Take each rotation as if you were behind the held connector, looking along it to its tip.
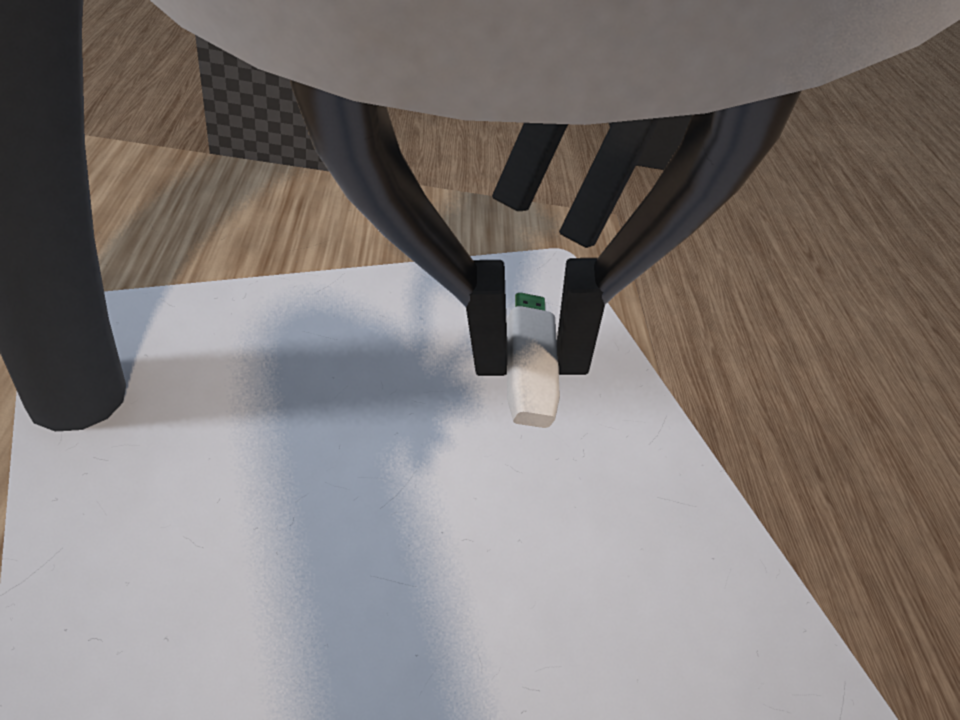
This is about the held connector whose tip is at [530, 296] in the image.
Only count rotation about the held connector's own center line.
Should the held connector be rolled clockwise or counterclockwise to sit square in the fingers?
counterclockwise
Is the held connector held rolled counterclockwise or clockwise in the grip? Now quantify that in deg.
clockwise, 18 degrees
